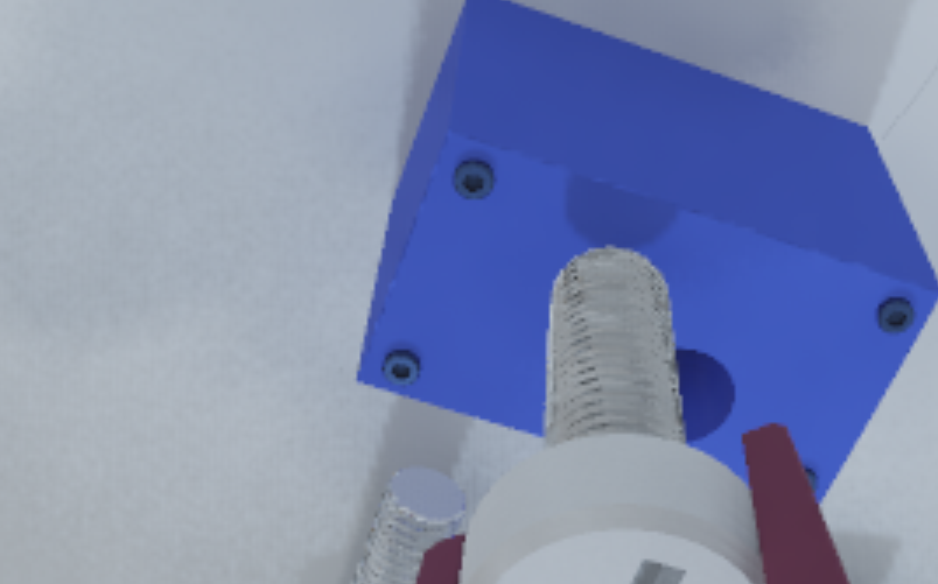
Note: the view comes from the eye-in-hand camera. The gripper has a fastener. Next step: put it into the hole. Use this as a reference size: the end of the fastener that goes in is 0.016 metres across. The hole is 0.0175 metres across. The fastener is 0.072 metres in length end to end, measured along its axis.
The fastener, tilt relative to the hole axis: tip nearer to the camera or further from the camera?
Further
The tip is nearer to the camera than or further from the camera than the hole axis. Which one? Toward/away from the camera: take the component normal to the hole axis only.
Nearer
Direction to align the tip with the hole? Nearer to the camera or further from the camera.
Further
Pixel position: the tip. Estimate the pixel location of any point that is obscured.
(609, 297)
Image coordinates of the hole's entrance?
(676, 397)
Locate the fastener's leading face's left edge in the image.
(555, 303)
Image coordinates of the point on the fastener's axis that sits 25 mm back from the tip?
(612, 391)
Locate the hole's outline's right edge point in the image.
(735, 391)
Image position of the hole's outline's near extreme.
(671, 349)
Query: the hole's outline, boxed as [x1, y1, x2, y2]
[617, 348, 735, 444]
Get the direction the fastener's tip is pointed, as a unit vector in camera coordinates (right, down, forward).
[0.00, -0.35, 0.94]
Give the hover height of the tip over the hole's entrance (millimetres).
8.5
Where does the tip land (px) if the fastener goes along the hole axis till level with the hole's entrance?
(607, 265)
